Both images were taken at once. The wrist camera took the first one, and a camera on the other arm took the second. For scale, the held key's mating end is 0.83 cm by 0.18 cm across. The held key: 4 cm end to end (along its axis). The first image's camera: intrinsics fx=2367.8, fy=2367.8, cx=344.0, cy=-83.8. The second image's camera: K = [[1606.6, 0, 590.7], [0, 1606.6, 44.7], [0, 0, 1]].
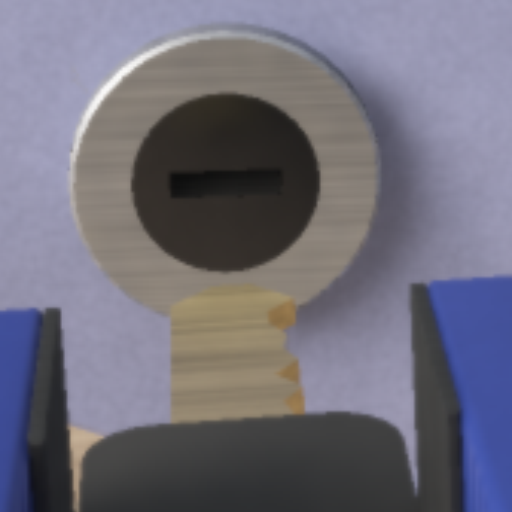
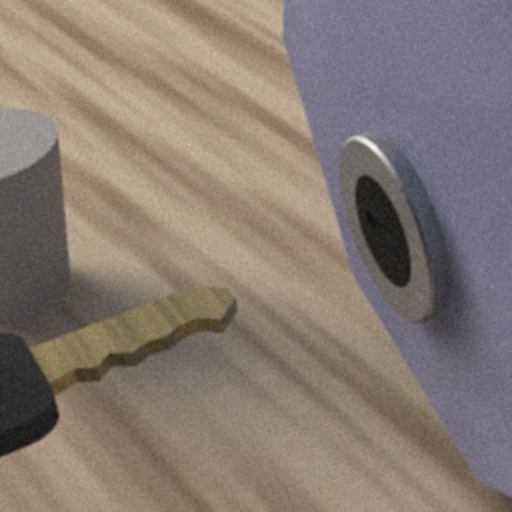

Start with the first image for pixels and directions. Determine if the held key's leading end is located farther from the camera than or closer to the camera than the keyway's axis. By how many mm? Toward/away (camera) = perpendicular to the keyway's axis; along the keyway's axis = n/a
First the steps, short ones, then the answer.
The first image: tip at (231, 297), keyway at (226, 183)
The second image: tip at (232, 299), keyway at (382, 231)
Let g be the gap along the axis, d the offset away from the first image's camera, and s the offset to the right in the first image
s ≈ -0.2 mm
In the first image it looks 7.7 mm out along the axis: 0.33 g + 0.94 d = 7.7
In the second image it looks 18.5 mm out along the axis: 0.95 g + 0.18 d - 0.27 s = 18.5
Solving: g = 19.1 mm, d = 1.5 mm
Answer: farther, 1.5 mm
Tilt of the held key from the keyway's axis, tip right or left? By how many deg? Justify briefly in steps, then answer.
Tip at (231, 297)
30 mm back along its center line: (247, 504)
If it were straight, that would be at (247, 504)
The difference has a component of 0.0 px left
At about 18.04 px/mm, that's 0.0 / 18.04 = 0.0 mm
Its rear end leans asin(0.0 / 30) = 0° that way
Answer: 0 degrees
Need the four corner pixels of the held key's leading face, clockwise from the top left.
(212, 286), (249, 283), (250, 309), (214, 311)
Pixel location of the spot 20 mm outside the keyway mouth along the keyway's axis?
(233, 282)
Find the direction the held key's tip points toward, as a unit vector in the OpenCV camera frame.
[-0.07, -0.23, 0.97]
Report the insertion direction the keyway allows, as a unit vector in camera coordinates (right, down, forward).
[-0.07, -0.23, 0.97]
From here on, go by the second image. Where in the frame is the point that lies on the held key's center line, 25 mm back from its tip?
(13, 385)
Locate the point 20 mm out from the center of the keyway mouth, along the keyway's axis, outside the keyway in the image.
(225, 292)
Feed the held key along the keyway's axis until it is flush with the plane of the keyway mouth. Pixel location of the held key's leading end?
(383, 240)
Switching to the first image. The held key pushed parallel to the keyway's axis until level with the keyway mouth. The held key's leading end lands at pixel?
(224, 200)
